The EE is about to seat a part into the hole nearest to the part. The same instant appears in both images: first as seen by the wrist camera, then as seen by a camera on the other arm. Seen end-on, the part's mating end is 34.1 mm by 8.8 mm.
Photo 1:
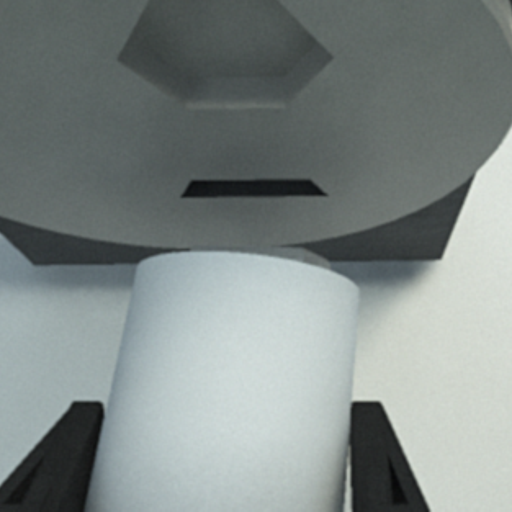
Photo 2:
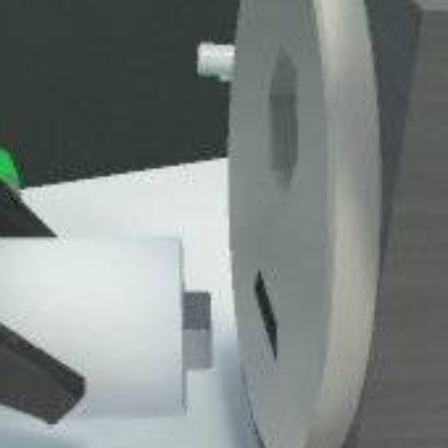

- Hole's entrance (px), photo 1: [252, 188]
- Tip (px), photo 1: [252, 252]
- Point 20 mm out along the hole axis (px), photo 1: [248, 273]
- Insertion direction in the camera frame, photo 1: [-0.01, -0.86, 0.51]
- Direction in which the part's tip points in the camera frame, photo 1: [0.09, -0.88, 0.46]
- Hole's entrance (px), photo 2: [266, 310]
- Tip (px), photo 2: [211, 325]
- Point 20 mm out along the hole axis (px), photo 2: [187, 312]
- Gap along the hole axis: 13.8 mm
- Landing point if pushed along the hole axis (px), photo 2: [265, 323]
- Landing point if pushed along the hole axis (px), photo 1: [255, 195]
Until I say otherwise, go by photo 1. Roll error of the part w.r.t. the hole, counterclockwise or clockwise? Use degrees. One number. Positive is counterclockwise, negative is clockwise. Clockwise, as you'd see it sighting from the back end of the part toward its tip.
12
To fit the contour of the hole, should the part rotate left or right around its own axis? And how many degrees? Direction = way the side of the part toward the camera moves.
12° right
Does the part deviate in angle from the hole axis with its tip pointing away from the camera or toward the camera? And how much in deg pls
4° toward
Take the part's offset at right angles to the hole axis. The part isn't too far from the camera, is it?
Yes, it is.
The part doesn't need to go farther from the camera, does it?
No, it doesn't.
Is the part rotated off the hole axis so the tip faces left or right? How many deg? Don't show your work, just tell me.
6° right
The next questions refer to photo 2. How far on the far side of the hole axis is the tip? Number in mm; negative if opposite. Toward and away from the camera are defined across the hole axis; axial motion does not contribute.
1.9
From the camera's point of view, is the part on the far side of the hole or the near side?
The far side
